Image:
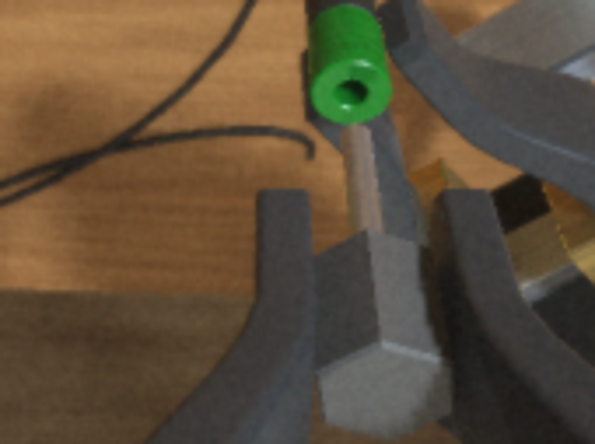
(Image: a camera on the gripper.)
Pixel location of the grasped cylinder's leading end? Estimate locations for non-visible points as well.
(355, 132)

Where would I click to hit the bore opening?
(350, 94)

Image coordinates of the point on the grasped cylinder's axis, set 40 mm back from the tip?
(385, 387)

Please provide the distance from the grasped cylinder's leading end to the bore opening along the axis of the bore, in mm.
9 mm

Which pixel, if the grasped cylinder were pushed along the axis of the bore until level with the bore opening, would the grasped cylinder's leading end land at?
(350, 94)

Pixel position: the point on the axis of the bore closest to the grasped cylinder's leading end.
(355, 132)
